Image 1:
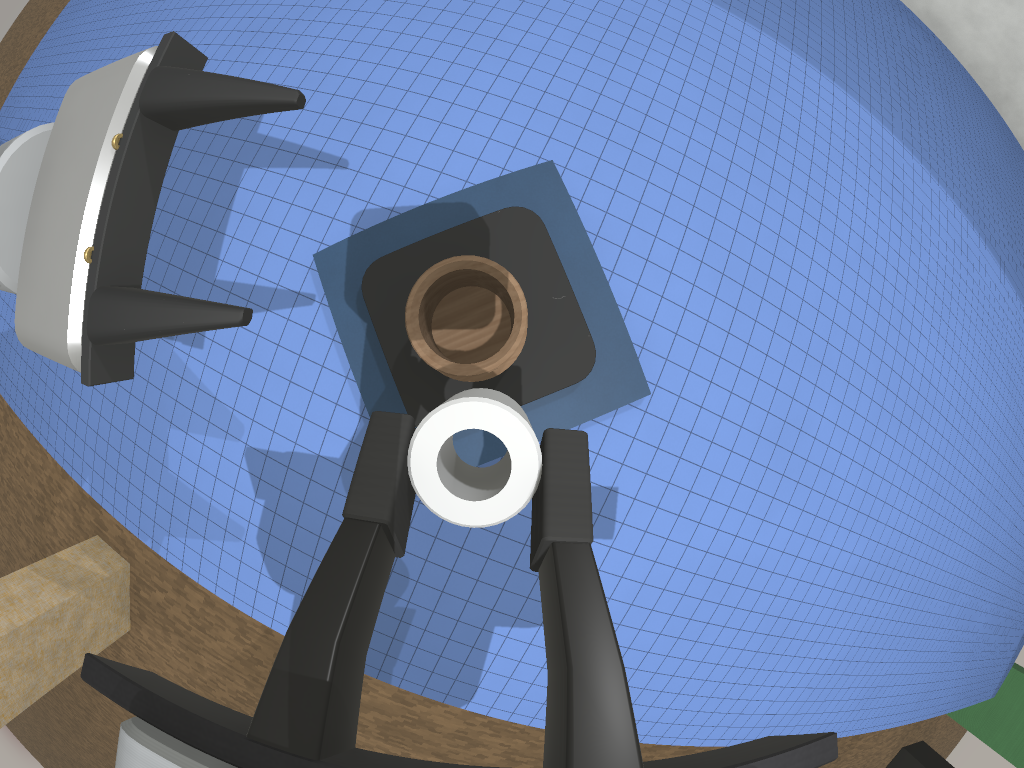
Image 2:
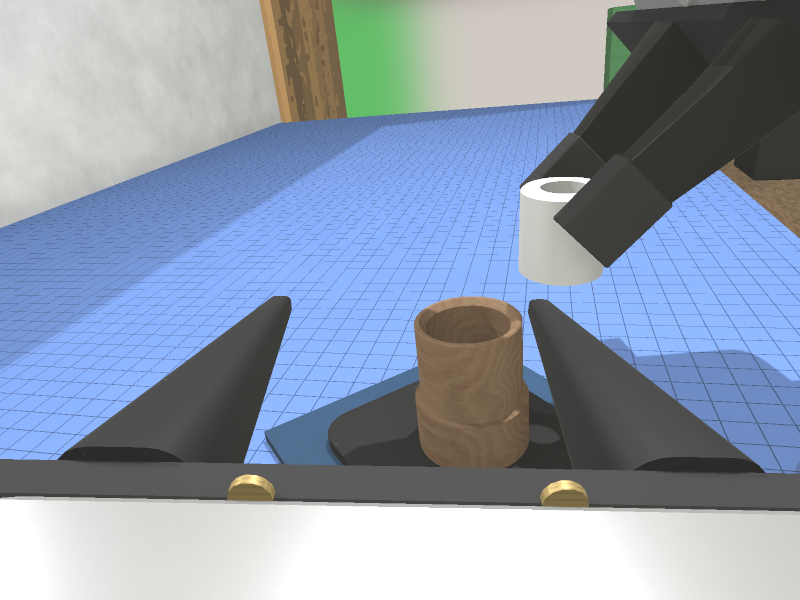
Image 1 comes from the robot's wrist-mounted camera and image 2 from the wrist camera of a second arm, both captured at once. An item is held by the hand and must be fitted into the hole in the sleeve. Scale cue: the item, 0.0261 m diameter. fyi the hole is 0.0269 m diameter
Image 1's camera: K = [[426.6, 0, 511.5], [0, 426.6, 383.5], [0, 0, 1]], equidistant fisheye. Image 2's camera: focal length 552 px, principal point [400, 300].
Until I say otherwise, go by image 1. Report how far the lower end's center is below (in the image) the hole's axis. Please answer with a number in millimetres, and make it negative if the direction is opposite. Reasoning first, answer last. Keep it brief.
Lower end at [480, 439], hole at [465, 314]
Gap along the axis ≈ 10.0 mm
Pushed straight in, it lands at [482, 434]
Its miss has a component of 120.0 px down in the image
Scale that way ≈ 3.67 px/mm
Offset = 120.0 / 3.67 = 32.7 mm
=> 32.7

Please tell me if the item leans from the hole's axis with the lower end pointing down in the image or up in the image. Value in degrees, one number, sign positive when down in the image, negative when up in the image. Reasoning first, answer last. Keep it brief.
Lower end at [480, 439]
20 mm back along its center line: [476, 457]
If it were straight, that would be at [477, 455]
The difference has a component of 2.2 px down in the image
At about 4.76 px/mm, that's 2.2 / 4.76 = 0.5 mm
Its tail end leans asin(0.5 / 20) = 1° that way, so its lower end points up in the image
=> -1

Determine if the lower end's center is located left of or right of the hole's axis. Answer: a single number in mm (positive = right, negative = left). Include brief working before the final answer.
Lower end at [480, 439], hole at [465, 314]
Gap along the axis ≈ 10.0 mm
Pushed straight in, it lands at [482, 434]
Its miss has a component of 16.4 px right
Scale that way ≈ 3.67 px/mm
Offset = 16.4 / 3.67 = 4.5 mm
=> 4.5

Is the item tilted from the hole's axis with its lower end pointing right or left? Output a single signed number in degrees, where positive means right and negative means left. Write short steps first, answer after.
Lower end at [480, 439]
20 mm back along its center line: [476, 457]
If it were straight, that would be at [477, 455]
The difference has a component of 1.8 px left
At about 4.87 px/mm, that's 1.8 / 4.87 = 0.4 mm
Its tail end leans asin(0.4 / 20) = 1° that way, so its lower end points right
=> 1

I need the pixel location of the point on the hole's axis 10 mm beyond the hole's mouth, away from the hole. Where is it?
[462, 309]

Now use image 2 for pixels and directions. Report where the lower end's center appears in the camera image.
[559, 268]

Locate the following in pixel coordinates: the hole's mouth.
[467, 318]

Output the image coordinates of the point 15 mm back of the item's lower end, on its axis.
[562, 224]

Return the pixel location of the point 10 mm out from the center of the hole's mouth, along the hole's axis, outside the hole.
[465, 290]

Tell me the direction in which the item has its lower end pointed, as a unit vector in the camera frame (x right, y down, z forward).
[0.07, 0.89, 0.44]

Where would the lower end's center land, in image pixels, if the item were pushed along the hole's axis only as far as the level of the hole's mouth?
[559, 296]
